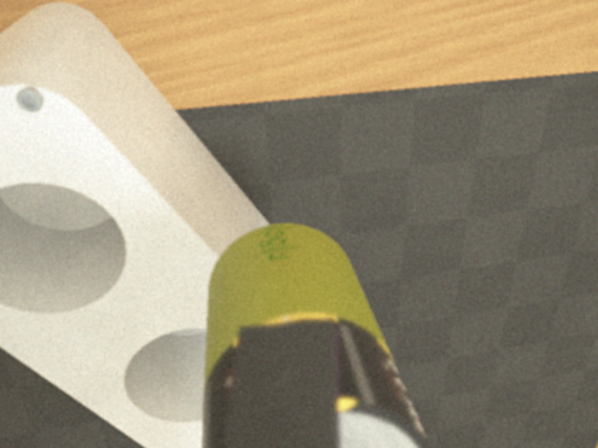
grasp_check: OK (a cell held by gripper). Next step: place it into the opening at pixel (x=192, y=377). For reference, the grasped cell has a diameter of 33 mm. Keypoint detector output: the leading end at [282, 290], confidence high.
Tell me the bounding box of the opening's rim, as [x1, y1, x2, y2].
[123, 328, 256, 422]
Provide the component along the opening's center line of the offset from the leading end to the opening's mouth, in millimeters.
12.2
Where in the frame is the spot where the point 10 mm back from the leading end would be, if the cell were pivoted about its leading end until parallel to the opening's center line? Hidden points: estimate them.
[290, 319]
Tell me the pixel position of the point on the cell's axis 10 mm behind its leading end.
[286, 313]
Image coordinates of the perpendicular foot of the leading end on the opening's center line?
[194, 413]
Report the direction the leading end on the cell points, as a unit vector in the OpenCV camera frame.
[-0.15, -0.38, 0.91]
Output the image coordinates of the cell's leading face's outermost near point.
[275, 223]
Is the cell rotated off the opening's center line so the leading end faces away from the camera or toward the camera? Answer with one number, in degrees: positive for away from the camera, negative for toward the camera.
10.9
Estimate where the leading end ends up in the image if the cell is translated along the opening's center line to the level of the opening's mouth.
[274, 259]
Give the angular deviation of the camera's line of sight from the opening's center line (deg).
45.7
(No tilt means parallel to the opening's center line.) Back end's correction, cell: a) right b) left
a
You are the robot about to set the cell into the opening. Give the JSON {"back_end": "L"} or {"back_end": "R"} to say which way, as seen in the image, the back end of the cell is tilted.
{"back_end": "L"}
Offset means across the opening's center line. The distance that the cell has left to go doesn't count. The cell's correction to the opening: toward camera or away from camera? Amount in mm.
Away from camera, 34.1 mm.
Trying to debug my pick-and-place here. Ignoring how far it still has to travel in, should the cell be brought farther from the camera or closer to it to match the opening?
Farther
